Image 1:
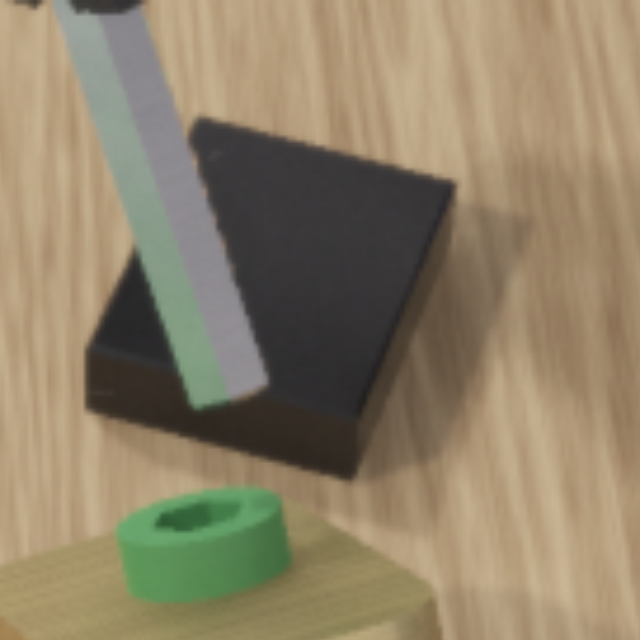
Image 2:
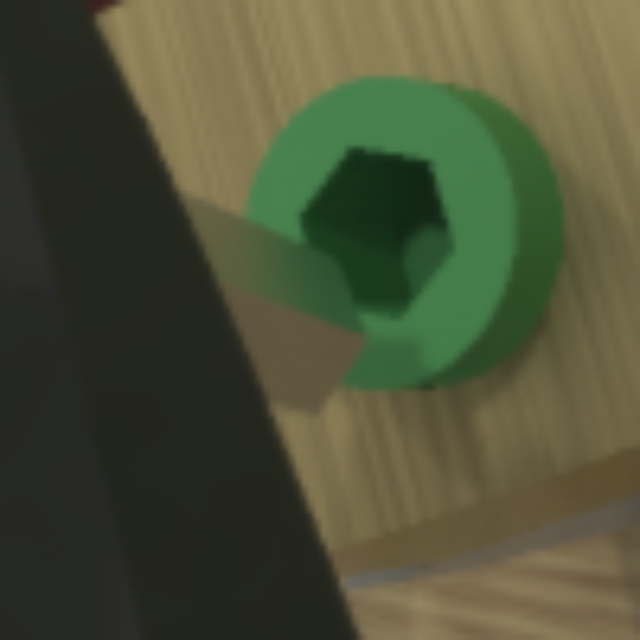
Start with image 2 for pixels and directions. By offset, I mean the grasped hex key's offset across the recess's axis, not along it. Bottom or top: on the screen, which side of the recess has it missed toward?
bottom

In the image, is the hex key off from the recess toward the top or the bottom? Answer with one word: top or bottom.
bottom

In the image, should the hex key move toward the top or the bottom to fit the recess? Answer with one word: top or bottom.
top

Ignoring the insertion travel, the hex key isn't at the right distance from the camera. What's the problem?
It's too close to the camera.

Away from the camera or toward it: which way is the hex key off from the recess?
toward

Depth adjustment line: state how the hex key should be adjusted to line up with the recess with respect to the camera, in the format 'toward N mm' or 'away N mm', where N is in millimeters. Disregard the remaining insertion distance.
away 1 mm

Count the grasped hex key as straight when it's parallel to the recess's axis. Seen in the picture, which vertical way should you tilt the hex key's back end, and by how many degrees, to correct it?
Down, 9°

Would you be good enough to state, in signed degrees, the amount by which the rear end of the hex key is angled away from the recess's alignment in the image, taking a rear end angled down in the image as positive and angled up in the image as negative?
-9°

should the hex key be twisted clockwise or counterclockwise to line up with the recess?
clockwise

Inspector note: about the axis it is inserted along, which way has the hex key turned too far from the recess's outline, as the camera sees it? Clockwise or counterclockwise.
counterclockwise

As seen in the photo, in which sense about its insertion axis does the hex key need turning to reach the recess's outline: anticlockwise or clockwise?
clockwise

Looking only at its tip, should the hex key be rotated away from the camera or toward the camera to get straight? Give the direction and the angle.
Toward the camera, 5°
